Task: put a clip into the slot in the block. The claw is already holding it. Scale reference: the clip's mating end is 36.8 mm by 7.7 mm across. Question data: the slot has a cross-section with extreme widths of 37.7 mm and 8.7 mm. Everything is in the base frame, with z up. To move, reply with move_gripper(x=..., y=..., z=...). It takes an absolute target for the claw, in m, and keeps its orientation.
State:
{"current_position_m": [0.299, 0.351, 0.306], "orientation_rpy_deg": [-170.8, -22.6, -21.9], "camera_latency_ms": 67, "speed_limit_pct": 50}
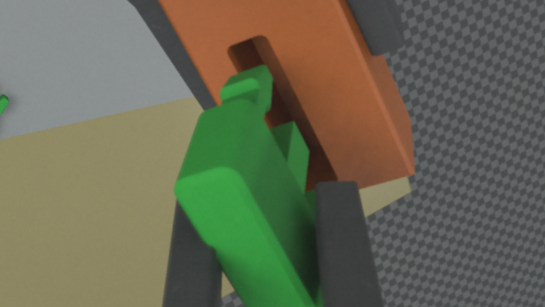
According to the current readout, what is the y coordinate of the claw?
0.351 m
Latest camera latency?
67 ms
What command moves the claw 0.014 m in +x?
move_gripper(x=0.313, y=0.351, z=0.306)
